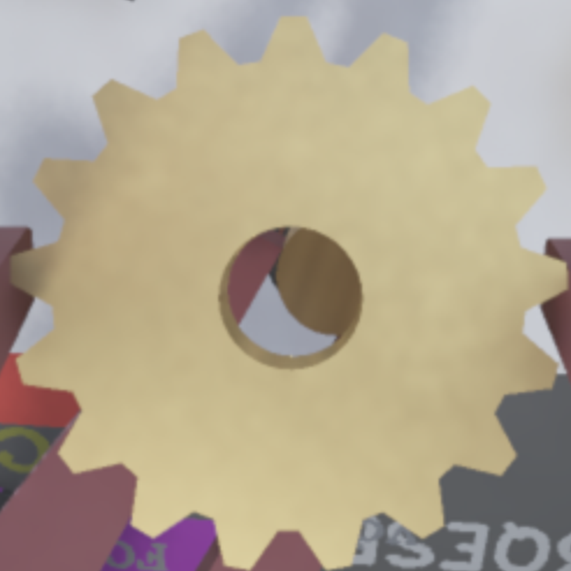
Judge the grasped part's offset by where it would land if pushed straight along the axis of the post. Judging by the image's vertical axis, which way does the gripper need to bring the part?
Up
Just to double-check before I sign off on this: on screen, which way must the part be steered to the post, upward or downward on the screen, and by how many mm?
Upward, 1 mm
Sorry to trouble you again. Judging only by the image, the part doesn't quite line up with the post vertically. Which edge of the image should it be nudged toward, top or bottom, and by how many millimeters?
Top, 1 mm
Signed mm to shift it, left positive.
-5 mm
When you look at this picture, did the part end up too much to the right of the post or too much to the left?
left
